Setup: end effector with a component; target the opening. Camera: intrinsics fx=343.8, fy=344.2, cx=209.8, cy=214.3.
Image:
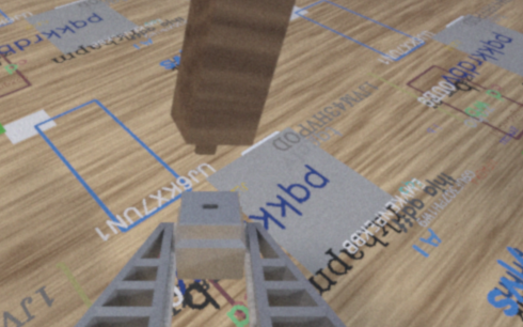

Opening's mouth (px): [210, 206]
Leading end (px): [205, 153]
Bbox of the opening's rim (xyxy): [201, 204, 218, 208]
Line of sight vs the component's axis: 61°
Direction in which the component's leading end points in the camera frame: [-0.21, 0.75, 0.62]
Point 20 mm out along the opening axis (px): [210, 143]
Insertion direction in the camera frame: [0.00, 0.73, 0.69]
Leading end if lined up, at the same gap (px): [210, 112]
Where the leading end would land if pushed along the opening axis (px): [206, 250]

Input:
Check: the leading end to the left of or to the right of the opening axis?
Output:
Left

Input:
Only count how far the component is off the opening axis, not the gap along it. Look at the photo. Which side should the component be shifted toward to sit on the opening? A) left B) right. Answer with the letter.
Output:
B

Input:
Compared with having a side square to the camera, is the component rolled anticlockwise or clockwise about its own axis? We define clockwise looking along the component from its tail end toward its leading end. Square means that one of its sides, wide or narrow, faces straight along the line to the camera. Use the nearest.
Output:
Anticlockwise

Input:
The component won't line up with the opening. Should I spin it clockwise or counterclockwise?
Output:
Spin it 19° clockwise.

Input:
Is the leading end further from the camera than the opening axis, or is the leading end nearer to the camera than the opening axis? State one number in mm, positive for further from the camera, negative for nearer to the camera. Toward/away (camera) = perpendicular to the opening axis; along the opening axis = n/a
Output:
-16.0

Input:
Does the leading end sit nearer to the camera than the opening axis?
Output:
Yes

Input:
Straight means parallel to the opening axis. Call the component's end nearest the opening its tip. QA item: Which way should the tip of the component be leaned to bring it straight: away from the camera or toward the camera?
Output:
The tip should be leaned 4° away from the camera.

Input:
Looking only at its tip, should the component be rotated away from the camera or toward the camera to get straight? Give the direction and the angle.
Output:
Away from the camera, 4°

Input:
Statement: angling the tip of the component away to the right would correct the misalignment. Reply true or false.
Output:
true
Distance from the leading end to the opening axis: 16.1 mm
